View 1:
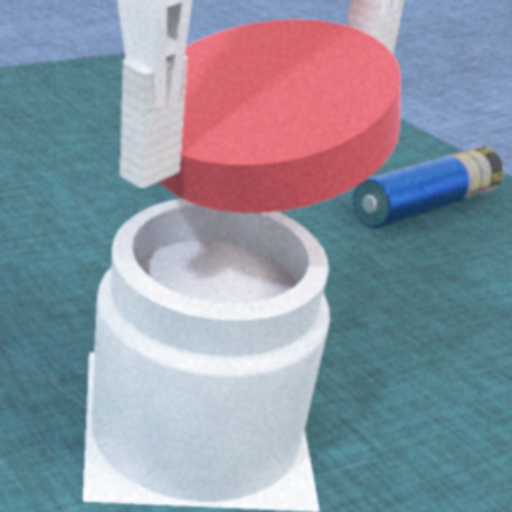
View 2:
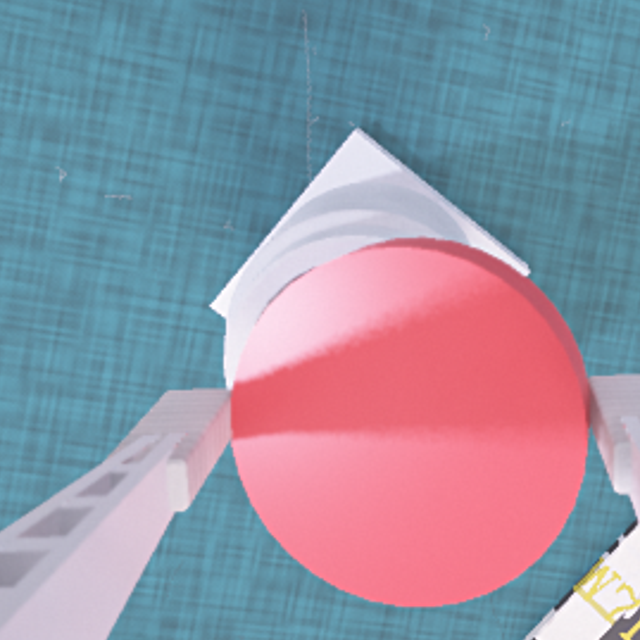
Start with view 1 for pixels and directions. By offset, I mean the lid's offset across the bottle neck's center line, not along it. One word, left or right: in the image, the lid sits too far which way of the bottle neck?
right
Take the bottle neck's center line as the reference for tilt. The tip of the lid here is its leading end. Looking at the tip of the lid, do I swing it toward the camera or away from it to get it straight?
Toward
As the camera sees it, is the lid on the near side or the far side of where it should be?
the far side
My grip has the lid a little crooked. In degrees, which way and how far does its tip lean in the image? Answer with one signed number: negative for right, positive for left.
-12°
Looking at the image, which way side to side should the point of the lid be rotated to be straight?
Left
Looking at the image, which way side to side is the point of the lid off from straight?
Right
